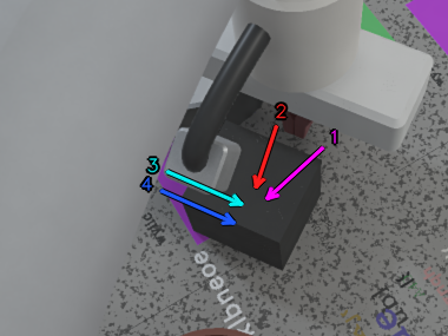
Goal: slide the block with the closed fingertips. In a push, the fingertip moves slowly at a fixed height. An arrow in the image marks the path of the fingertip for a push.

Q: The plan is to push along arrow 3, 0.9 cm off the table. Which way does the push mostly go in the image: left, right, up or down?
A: right

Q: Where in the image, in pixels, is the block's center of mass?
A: (254, 196)

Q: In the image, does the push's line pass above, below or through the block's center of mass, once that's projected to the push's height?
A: Through it

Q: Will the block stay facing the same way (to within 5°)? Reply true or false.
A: true
